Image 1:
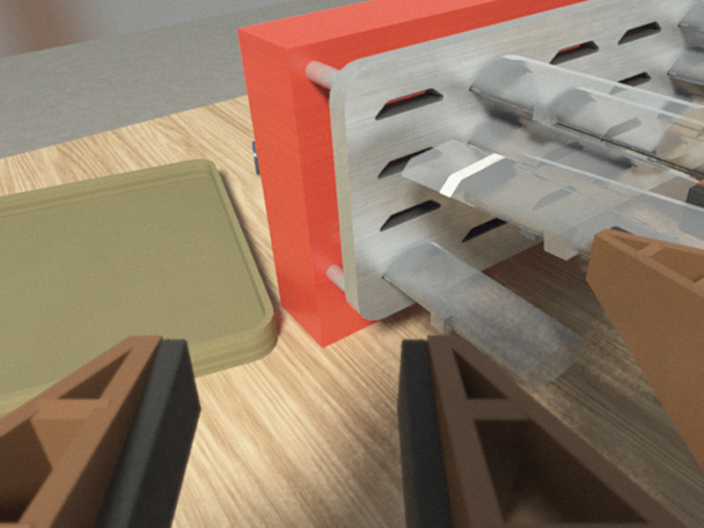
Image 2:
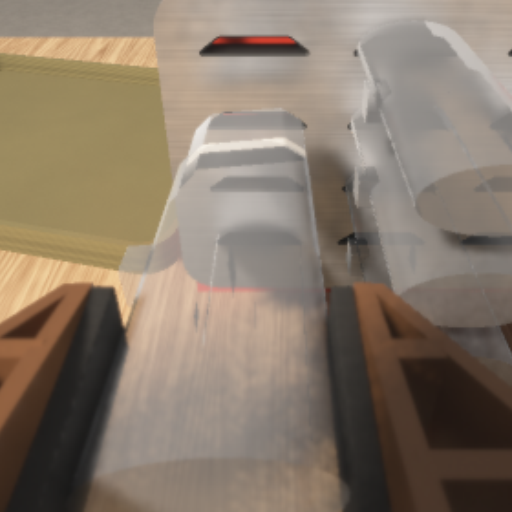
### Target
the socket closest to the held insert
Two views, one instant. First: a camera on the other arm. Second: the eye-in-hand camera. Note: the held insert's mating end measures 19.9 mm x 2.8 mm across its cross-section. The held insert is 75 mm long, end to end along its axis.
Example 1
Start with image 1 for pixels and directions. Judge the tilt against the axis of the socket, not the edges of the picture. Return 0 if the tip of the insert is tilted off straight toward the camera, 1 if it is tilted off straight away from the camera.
1

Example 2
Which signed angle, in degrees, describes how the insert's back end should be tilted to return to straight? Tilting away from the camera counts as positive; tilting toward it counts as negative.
+2.7°

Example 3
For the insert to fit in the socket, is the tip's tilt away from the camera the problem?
Yes

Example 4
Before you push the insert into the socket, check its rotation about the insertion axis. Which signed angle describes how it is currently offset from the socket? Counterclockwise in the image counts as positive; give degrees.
+5.1°

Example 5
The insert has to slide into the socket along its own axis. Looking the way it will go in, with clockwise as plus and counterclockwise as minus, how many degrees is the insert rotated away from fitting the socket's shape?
-5.1°

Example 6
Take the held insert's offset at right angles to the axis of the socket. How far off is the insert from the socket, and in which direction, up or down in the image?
3.6 mm up

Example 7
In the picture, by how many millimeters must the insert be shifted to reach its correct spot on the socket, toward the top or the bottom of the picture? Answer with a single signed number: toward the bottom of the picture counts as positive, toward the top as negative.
+3.6 mm

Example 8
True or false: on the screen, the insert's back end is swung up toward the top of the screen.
True

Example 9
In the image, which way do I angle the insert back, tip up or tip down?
Tip up

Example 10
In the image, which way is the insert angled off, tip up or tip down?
Tip down

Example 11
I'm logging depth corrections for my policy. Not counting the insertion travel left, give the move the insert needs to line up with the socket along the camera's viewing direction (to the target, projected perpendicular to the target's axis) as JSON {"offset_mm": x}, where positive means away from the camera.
{"offset_mm": 4.0}

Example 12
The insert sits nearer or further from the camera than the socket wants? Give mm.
Nearer, 4.0 mm.
